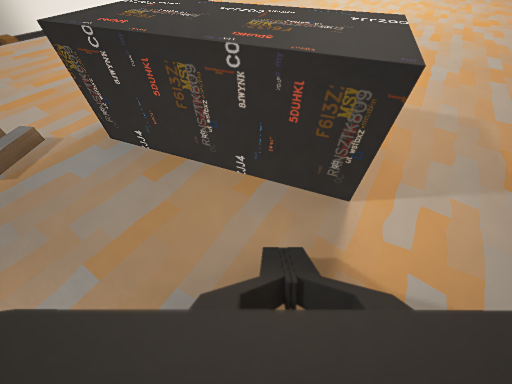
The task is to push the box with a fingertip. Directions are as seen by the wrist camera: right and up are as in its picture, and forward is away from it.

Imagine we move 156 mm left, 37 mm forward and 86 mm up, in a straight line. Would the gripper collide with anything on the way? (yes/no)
no

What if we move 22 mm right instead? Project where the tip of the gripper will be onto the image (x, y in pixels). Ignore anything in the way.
(330, 258)

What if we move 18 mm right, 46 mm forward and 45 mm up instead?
(300, 172)

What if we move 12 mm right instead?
(308, 258)

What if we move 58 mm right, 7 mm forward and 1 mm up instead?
(394, 251)

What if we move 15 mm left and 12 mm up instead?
(251, 233)
